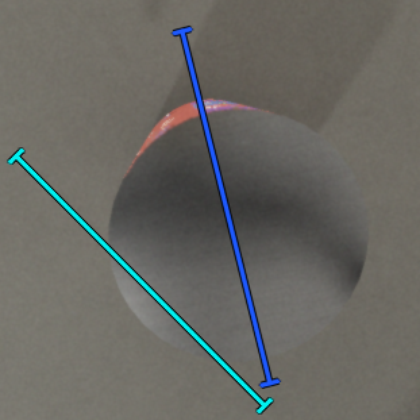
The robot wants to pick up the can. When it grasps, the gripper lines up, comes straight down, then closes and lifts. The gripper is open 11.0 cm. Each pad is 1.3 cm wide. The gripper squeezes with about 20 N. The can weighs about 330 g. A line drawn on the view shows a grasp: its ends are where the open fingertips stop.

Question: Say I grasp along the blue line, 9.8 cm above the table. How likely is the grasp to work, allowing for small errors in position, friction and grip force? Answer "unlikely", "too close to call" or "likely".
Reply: likely
